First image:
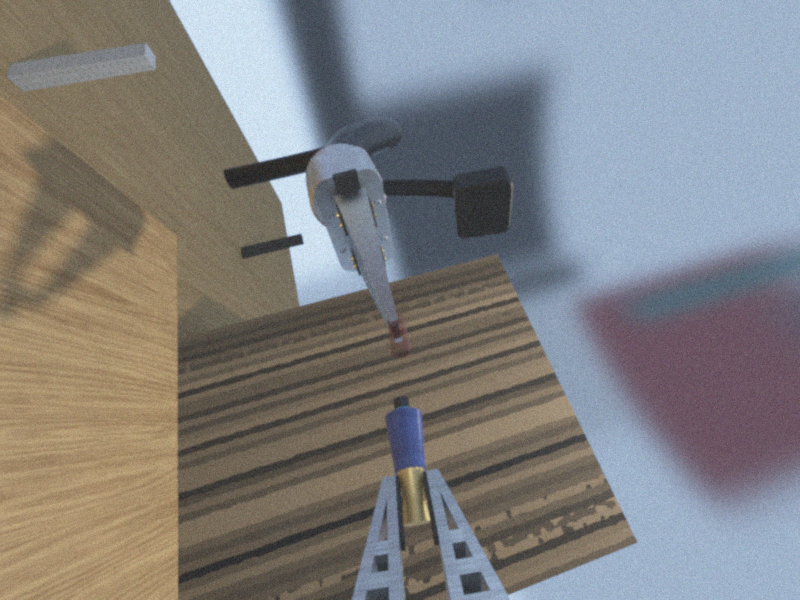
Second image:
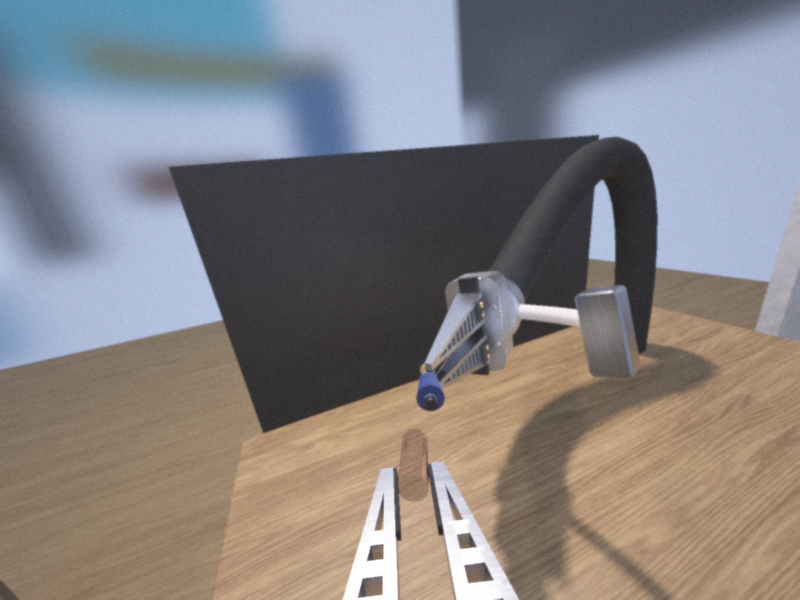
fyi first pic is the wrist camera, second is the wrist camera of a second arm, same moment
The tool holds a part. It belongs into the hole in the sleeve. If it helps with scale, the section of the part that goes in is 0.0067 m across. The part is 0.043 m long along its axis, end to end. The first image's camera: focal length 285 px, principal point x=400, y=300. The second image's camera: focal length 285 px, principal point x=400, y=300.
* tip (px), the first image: x=401, y=399
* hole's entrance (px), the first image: x=401, y=353
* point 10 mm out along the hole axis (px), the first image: x=403, y=369
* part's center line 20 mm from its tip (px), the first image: x=407, y=449
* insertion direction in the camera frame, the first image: [-0.12, -0.68, 0.72]
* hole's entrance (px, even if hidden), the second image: x=414, y=439
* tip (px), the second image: x=431, y=405
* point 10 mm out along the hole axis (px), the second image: x=415, y=424
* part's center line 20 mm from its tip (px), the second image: x=429, y=386
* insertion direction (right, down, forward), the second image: [-0.08, 0.19, -0.98]
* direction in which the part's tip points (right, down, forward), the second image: [-0.05, 0.19, -0.98]
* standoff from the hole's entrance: 29.2 mm
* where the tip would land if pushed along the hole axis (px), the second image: x=433, y=444
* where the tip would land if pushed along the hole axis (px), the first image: x=394, y=345
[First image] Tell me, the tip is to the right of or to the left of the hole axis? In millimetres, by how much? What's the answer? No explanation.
3.0 mm left
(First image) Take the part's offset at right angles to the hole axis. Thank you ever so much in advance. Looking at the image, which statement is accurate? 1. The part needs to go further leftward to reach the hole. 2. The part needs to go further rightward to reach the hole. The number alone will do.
2
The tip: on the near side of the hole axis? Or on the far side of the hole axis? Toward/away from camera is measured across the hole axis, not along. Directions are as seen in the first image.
near side
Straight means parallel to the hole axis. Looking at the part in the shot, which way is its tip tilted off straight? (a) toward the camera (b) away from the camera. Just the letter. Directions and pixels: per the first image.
a
